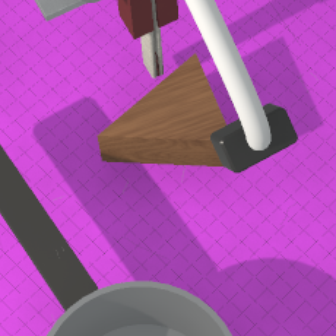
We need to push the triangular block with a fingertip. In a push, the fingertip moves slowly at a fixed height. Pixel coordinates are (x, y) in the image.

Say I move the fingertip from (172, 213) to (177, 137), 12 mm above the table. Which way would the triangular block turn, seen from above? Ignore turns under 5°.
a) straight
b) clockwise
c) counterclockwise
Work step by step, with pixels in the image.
In the image, it goes mostly up.
The center of mass is at (176, 122). Projected to the push's height, it's at (176, 127).
The push's line passes through the center of mass.
Pushing up, through the center of mass, slides it with almost no turn.
Answer: a
